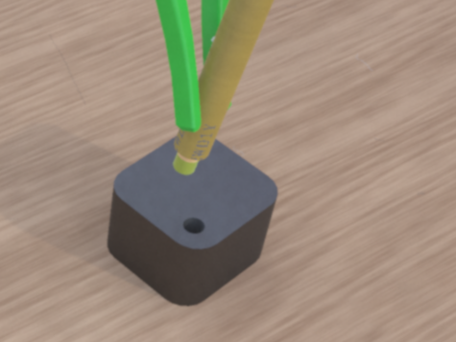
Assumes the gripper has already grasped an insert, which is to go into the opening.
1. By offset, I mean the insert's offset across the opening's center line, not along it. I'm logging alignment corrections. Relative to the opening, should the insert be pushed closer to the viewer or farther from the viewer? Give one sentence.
It should be pushed closer to the viewer.
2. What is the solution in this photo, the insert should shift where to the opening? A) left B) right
B
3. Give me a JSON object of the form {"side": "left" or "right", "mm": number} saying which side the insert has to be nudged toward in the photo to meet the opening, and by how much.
{"side": "right", "mm": 7}
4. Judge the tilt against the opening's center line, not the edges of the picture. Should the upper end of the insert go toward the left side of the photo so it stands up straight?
Yes
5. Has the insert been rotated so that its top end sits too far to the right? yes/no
yes
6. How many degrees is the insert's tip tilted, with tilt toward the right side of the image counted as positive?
-9°
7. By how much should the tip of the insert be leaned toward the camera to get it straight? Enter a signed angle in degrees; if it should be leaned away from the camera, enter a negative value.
-4°
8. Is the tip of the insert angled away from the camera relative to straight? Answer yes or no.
no
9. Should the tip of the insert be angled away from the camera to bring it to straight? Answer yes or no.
yes
